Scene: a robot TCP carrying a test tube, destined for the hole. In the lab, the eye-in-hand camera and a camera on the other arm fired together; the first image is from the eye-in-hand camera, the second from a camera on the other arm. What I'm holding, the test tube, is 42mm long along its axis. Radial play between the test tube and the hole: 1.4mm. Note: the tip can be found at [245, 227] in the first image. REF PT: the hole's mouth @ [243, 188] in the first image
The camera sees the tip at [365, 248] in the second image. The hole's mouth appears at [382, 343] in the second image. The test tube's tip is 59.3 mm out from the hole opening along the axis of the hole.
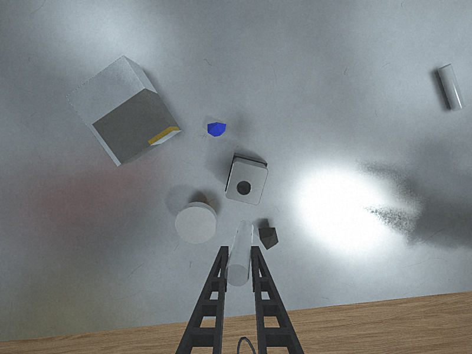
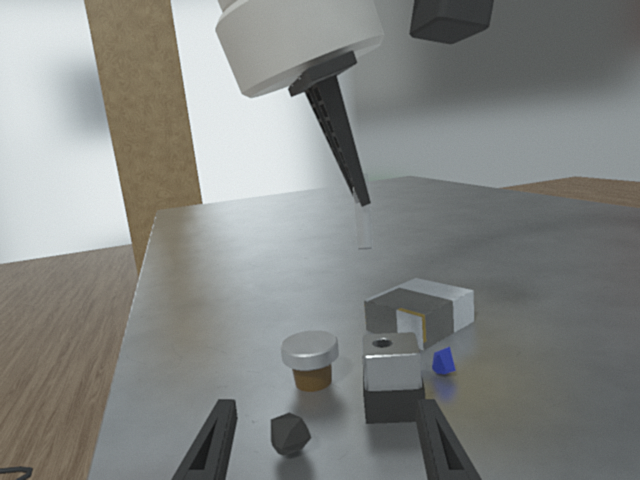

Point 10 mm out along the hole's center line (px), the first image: [244, 191]
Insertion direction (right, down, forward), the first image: [0.00, -0.22, 0.97]
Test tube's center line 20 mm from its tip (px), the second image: [362, 213]
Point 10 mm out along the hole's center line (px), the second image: [381, 327]
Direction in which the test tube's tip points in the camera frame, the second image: [0.07, 0.99, 0.12]
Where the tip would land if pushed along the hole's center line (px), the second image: [373, 344]
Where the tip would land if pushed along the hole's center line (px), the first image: [243, 194]
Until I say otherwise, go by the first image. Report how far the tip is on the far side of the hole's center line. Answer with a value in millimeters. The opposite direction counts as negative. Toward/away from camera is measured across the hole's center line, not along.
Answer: +6
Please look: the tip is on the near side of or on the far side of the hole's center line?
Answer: Far side
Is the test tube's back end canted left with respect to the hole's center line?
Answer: Yes
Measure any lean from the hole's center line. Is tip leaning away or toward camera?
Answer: away
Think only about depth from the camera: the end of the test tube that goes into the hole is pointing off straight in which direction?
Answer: Away from the camera
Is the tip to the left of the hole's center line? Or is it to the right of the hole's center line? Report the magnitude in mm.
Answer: Left, 1 mm
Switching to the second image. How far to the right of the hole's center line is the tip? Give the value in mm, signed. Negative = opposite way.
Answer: -6
